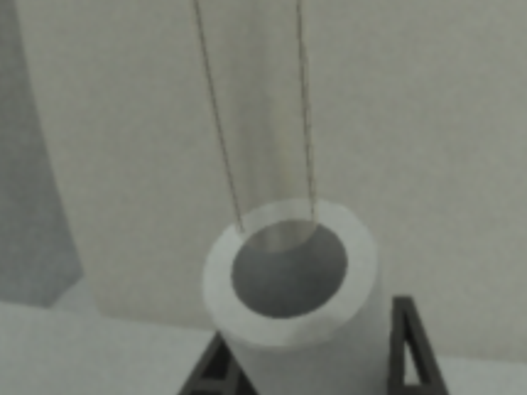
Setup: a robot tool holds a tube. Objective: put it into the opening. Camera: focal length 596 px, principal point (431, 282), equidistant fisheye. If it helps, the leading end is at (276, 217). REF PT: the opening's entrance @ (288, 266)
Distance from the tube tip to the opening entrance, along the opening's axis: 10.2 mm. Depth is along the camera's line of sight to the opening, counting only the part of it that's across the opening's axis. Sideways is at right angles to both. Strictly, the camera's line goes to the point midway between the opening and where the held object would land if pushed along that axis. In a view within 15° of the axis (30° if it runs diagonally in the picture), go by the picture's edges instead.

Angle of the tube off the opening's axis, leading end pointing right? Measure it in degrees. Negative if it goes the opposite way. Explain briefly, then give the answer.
Leading end at (276, 217)
10 mm back along its center line: (263, 131)
If it were straight, that would be at (251, 133)
The difference has a component of 12.2 px right
At about 13.39 px/mm, that's 12.2 / 13.39 = 0.9 mm
Its tail end leans asin(0.9 / 10) = 5° that way, so its leading end points left
Final answer: -5
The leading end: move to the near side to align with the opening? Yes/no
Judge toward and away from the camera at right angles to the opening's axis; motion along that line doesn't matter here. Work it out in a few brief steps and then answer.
Leading end at (276, 217), opening at (288, 266)
Gap along the axis ≈ 10.2 mm
Pushed straight in, it lands at (296, 281)
Its miss has a component of 17.4 px to the near side
Scale that way ≈ 7.99 px/mm
Offset = 17.4 / 7.99 = 2.2 mm
Final answer: no
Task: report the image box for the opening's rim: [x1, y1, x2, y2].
[230, 219, 347, 318]
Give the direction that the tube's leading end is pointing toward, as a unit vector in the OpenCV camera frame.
[-0.10, 0.55, 0.83]
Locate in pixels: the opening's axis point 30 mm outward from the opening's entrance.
(212, 10)
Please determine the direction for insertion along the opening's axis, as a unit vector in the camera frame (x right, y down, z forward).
[-0.01, 0.54, 0.84]
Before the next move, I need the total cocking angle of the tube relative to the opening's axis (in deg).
5°
